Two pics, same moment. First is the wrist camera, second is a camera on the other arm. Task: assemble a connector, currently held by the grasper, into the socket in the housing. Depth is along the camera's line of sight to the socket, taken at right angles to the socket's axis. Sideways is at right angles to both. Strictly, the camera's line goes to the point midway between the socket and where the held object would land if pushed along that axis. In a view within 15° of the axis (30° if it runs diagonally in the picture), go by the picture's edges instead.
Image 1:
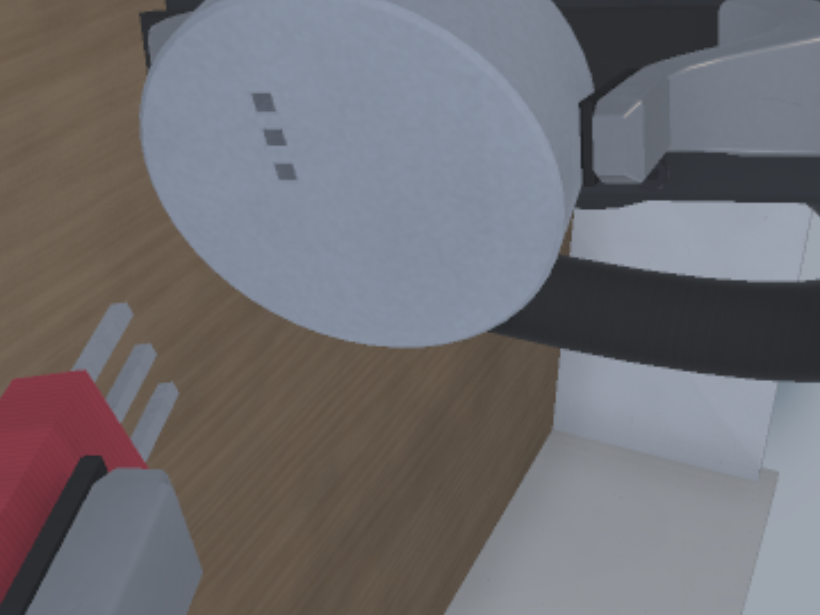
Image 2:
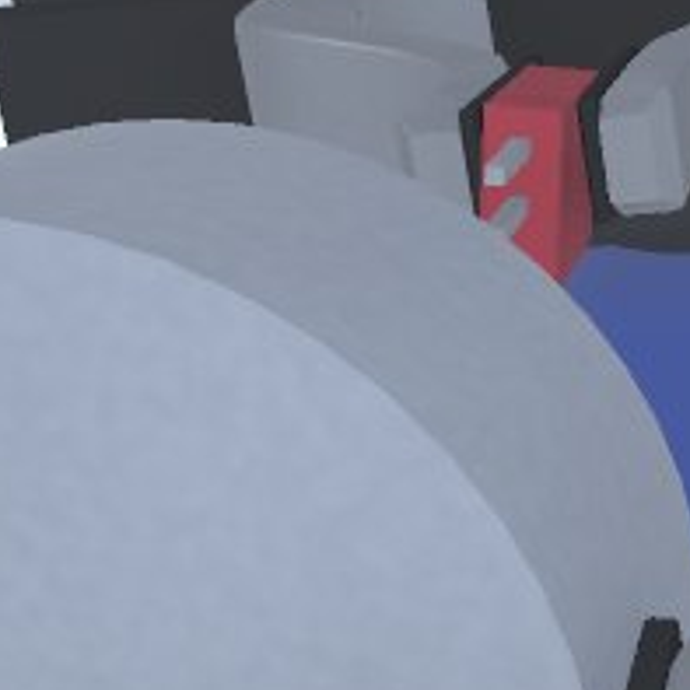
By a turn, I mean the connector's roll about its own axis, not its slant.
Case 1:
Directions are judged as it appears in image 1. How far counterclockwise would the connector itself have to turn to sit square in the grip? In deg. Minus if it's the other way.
-11
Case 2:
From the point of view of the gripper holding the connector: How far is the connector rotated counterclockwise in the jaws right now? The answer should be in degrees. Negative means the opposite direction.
+11
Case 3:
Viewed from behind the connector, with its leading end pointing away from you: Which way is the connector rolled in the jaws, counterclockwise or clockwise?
Counterclockwise
